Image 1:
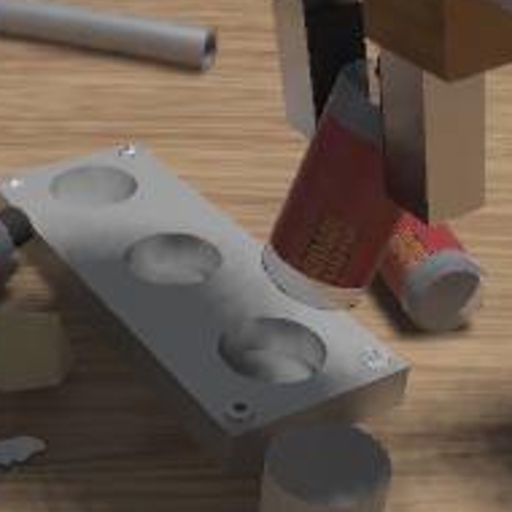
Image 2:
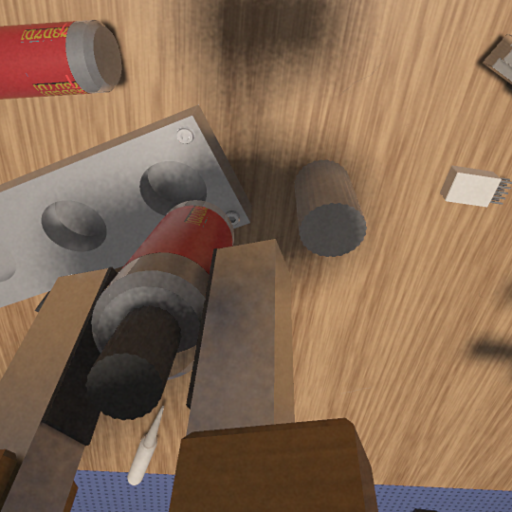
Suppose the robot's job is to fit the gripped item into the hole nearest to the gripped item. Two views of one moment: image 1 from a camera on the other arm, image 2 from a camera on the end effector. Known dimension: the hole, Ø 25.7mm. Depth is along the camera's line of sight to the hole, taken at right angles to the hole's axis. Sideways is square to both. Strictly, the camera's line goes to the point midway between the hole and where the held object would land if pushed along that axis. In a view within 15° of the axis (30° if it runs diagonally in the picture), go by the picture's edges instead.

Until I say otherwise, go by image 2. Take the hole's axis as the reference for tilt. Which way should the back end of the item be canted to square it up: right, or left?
It should be canted right.
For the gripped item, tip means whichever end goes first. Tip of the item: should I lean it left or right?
Left.
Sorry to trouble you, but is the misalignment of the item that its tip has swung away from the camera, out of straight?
Yes
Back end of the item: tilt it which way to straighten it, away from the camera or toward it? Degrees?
Away from the camera, 16°
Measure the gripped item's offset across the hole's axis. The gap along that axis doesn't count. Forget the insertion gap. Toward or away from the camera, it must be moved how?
Away from the camera
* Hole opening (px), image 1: [272, 348]
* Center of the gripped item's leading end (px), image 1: [308, 283]
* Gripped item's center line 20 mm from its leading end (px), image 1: [346, 203]
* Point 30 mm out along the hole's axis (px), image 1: [283, 239]
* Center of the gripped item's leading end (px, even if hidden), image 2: [198, 233]
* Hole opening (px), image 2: [173, 190]
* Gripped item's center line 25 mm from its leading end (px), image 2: [179, 273]
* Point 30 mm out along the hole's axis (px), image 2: [149, 242]
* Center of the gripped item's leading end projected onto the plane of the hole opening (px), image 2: [211, 185]
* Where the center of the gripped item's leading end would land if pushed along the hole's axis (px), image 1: [296, 388]
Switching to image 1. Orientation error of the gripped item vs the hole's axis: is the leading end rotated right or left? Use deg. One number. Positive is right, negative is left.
-16
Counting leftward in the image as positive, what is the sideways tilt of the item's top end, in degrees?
-16°
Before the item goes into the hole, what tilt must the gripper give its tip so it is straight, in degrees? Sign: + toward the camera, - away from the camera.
-4°
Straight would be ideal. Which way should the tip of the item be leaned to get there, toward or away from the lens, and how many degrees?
Away from the lens, 4°
